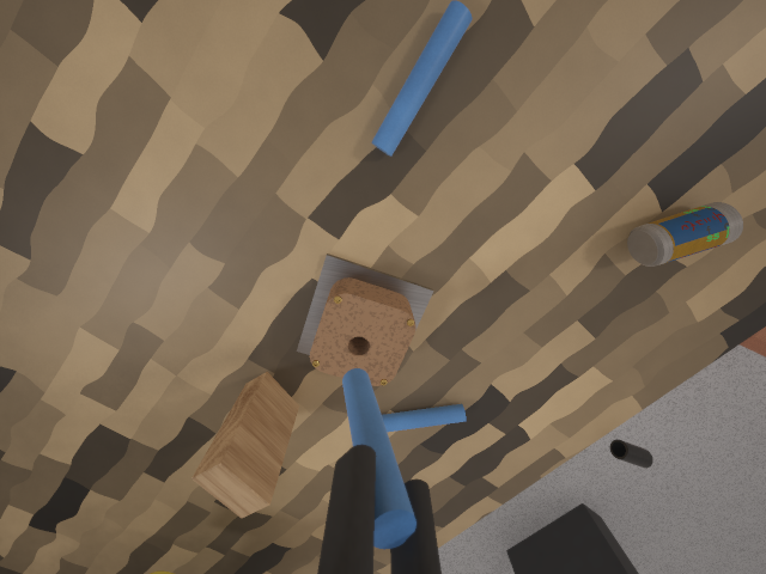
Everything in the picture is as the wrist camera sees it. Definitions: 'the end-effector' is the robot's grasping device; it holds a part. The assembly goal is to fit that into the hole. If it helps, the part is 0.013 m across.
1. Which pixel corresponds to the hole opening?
(358, 346)

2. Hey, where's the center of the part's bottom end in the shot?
(355, 380)

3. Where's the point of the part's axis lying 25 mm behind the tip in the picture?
(364, 414)

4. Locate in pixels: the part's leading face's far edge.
(355, 392)

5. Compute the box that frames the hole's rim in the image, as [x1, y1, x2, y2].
[347, 337, 369, 355]

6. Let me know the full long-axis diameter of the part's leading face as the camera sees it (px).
27

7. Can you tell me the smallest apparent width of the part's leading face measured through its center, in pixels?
23

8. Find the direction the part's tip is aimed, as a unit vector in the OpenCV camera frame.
[-0.22, -0.25, 0.94]

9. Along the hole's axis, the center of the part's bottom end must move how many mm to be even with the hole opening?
38 mm

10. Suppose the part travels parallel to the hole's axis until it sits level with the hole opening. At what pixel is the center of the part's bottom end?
(358, 339)

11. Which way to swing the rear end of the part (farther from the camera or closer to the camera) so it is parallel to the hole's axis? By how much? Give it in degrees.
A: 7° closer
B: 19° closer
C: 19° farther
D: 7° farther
D

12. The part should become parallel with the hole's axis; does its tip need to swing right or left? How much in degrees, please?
10° right

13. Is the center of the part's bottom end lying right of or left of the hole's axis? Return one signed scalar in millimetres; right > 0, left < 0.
-1

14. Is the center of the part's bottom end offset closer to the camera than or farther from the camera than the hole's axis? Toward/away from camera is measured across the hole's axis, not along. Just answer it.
Closer

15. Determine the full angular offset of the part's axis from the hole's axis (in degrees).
12
